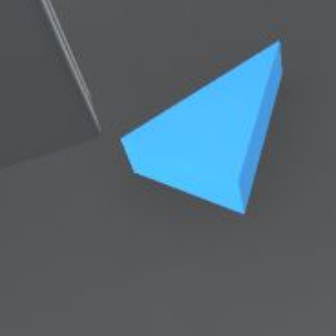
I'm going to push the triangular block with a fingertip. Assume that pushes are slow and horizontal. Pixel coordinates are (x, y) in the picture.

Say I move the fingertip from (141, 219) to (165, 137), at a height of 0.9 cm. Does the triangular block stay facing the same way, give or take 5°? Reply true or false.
false
